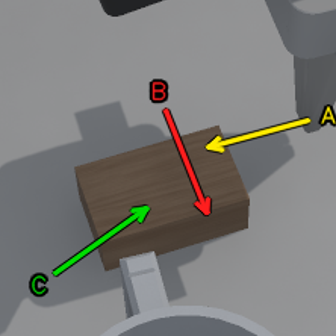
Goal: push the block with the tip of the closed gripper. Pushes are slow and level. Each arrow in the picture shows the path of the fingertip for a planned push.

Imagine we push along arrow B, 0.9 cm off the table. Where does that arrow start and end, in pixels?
From (165, 110) to (206, 212)

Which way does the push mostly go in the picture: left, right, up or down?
down

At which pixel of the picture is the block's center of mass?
(162, 198)

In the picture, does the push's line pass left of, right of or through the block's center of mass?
Right of it

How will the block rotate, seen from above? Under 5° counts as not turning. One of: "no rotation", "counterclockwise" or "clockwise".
clockwise
